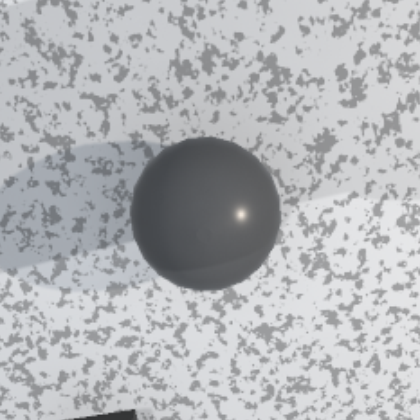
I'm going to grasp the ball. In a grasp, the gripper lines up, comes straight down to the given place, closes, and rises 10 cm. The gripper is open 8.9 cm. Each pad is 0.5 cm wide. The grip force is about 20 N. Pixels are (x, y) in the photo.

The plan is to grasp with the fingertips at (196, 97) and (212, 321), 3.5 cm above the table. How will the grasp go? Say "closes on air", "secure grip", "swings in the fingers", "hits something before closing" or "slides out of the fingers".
secure grip
